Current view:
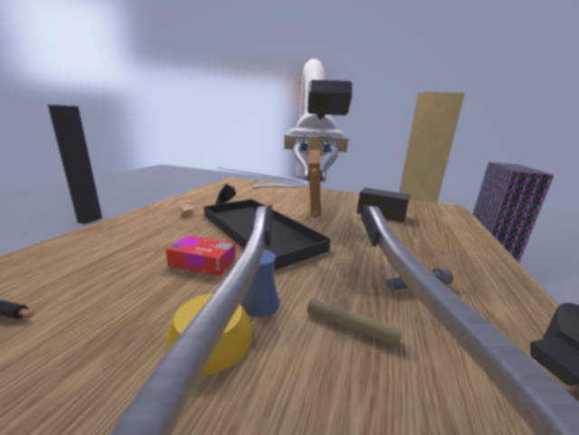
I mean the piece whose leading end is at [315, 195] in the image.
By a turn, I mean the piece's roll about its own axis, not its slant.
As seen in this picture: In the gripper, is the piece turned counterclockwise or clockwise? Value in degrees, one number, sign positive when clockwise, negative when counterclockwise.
-6
